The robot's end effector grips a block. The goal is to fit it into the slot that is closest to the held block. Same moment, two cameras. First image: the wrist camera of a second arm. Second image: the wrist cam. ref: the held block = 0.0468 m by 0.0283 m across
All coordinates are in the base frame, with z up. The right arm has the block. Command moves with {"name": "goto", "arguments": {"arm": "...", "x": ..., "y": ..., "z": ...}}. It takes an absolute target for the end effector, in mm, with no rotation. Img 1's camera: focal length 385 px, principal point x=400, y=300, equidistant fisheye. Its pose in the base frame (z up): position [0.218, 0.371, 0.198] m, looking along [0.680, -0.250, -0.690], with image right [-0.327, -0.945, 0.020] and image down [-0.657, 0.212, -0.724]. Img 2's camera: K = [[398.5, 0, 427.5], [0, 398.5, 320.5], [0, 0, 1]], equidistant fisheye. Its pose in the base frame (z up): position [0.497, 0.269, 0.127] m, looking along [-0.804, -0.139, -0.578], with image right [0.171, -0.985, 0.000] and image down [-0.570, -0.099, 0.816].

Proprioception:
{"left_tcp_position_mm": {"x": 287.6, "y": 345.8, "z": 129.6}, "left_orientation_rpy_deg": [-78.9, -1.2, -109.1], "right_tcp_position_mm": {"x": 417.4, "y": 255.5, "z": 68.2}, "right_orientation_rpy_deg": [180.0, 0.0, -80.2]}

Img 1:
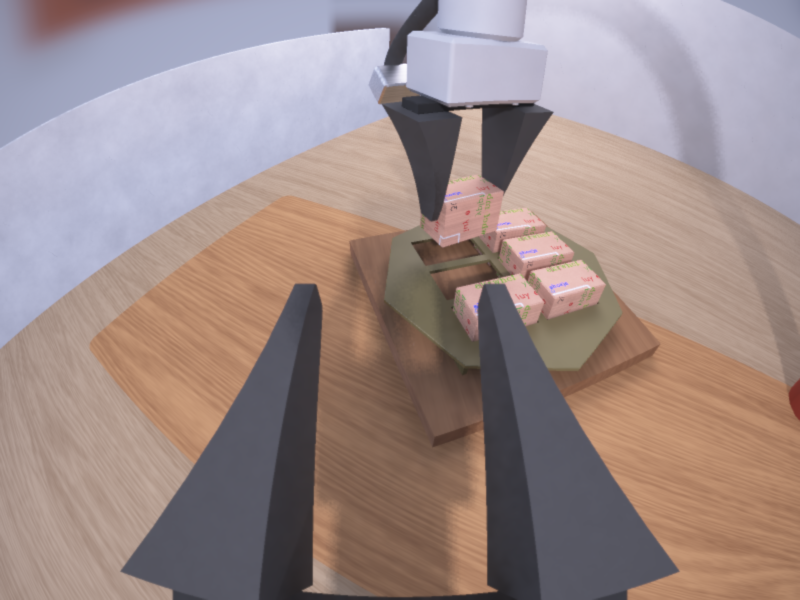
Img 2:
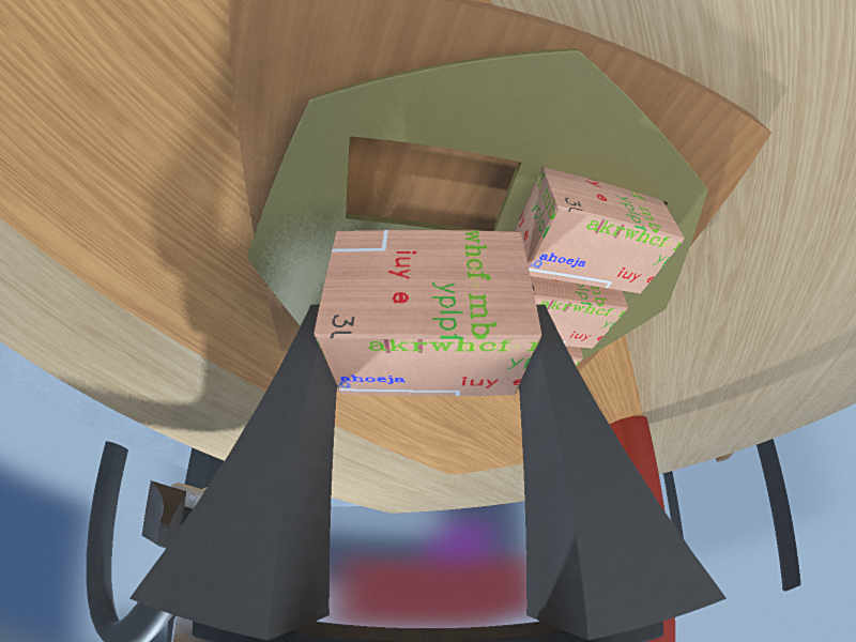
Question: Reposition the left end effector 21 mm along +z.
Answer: {"name": "goto", "arguments": {"arm": "left", "x": 287.6, "y": 345.8, "z": 150.6}}
